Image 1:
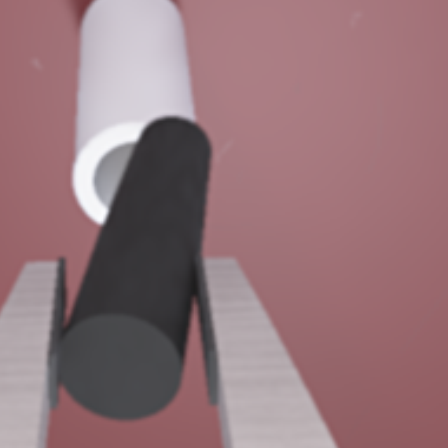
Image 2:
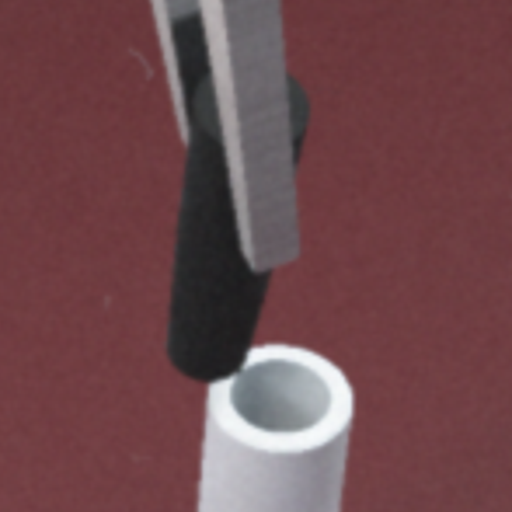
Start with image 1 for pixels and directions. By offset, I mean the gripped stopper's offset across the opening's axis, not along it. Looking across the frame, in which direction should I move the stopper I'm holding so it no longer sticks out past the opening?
To the left.
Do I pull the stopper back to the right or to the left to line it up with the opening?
left
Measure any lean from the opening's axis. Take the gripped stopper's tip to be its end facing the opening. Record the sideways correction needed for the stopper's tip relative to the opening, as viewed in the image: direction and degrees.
Left, 9°
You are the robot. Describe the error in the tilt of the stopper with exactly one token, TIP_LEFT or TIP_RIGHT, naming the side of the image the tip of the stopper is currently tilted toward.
TIP_RIGHT
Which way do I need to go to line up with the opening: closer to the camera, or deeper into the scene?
Deeper into the scene.
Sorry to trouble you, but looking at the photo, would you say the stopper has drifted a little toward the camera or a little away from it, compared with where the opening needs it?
toward
